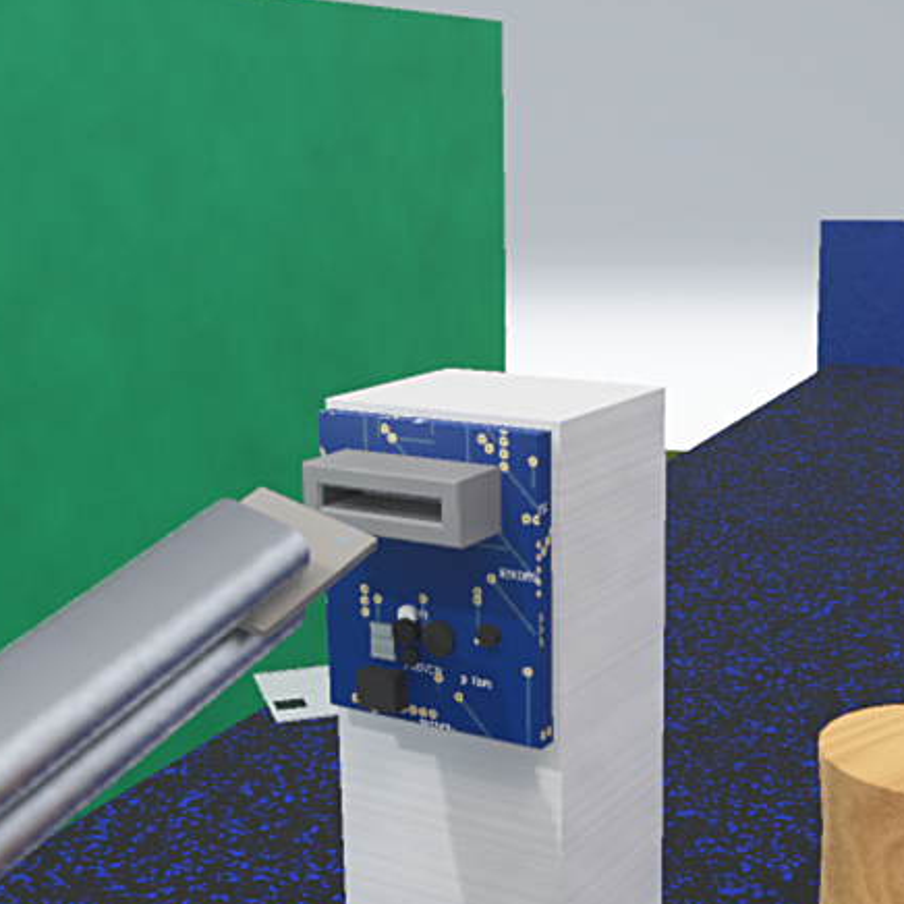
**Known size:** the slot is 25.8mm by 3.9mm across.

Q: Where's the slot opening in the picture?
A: (378, 504)
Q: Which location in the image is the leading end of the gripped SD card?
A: (318, 516)
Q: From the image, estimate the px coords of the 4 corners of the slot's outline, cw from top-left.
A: (319, 486), (438, 502), (439, 524), (320, 507)
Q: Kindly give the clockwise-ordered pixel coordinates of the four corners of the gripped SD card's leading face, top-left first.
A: (262, 486), (378, 538), (377, 548), (261, 496)
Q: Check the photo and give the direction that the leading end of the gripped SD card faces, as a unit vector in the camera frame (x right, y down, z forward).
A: [0.47, -0.43, 0.77]
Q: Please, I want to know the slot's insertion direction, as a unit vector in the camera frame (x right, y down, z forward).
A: [0.51, -0.21, 0.83]
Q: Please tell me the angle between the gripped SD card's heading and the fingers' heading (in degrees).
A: 0
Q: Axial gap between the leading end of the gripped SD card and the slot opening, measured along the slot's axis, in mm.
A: 11.9 mm
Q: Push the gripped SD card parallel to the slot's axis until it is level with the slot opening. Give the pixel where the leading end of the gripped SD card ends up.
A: (360, 502)
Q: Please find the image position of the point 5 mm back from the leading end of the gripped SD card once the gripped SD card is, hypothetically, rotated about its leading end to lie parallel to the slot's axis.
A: (300, 523)
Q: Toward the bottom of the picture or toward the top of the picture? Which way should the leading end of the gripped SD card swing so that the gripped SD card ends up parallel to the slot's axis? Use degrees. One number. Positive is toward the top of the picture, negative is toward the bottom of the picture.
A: -13
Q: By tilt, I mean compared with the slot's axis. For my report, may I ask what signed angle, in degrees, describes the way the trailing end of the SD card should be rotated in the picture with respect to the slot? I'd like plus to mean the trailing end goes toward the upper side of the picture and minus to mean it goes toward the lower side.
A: +13°
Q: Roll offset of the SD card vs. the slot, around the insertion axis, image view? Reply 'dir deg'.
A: cw 18
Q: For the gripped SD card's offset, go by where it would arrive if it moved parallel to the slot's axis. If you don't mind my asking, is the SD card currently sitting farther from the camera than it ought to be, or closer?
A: farther
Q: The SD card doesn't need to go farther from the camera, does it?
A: No, it doesn't.
